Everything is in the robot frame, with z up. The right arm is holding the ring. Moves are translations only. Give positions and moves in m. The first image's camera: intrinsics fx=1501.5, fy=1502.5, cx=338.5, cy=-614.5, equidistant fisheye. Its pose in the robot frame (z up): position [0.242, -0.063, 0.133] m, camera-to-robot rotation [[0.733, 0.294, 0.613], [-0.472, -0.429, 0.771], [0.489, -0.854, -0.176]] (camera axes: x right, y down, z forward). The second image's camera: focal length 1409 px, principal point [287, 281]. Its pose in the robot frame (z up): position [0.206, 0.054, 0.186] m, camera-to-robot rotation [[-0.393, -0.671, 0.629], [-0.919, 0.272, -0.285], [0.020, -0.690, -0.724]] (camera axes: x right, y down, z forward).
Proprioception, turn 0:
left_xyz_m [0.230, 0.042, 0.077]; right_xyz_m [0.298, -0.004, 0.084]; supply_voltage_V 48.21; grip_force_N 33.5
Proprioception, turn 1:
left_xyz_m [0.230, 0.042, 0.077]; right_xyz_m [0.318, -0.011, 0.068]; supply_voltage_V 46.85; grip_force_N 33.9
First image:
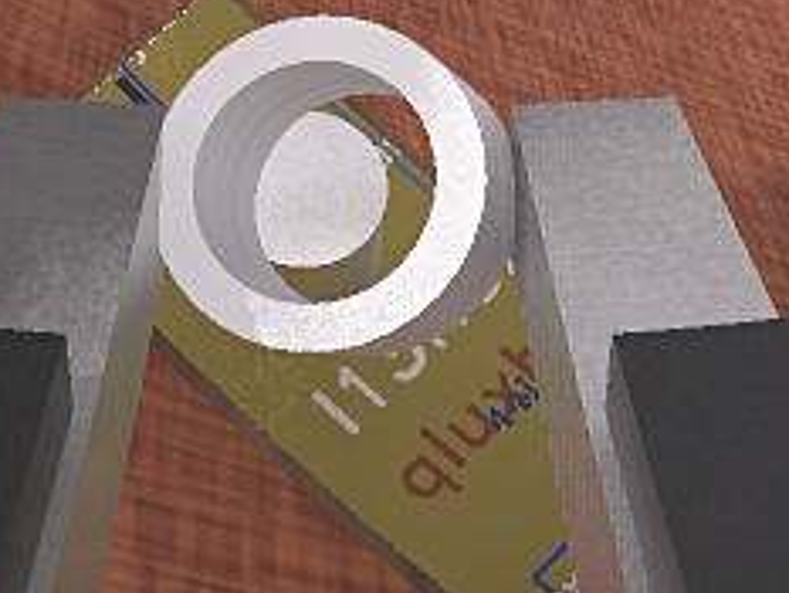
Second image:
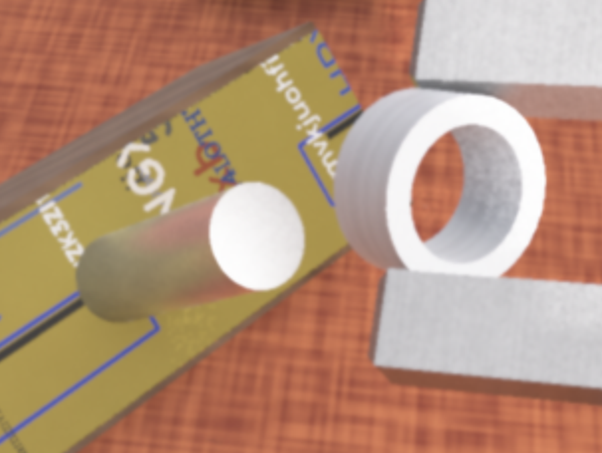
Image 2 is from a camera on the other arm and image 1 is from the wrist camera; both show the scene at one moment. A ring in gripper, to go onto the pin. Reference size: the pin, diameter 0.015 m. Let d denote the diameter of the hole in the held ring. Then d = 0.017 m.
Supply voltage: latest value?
46.85 V

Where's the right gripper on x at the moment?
0.318 m

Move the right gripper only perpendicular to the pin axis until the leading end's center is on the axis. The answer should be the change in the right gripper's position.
[-0.002, 0.008, 0.001]
